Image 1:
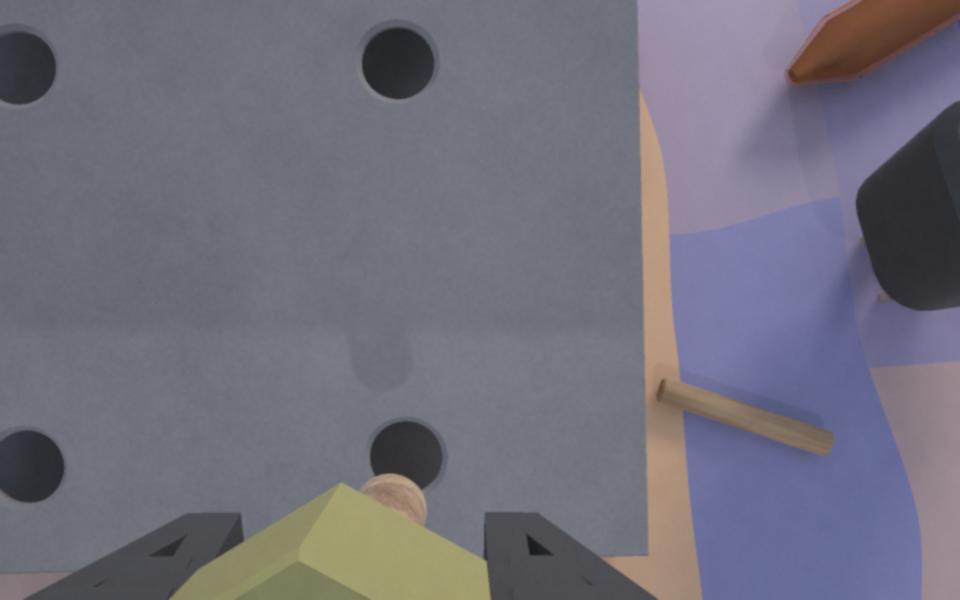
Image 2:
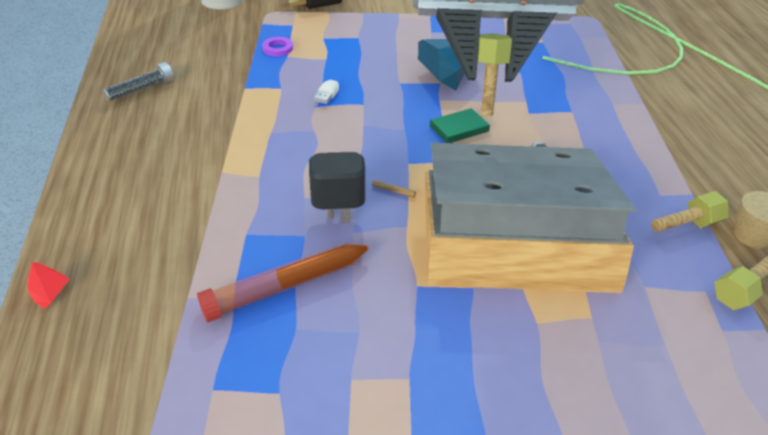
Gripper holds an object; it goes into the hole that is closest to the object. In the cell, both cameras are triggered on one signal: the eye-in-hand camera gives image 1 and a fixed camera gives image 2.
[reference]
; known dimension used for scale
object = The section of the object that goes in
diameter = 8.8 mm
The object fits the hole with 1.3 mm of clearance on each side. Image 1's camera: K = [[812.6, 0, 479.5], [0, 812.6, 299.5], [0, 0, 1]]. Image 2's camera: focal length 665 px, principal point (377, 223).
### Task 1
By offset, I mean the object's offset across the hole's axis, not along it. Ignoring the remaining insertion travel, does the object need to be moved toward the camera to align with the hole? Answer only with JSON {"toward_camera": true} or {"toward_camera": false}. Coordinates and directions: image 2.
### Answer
{"toward_camera": true}
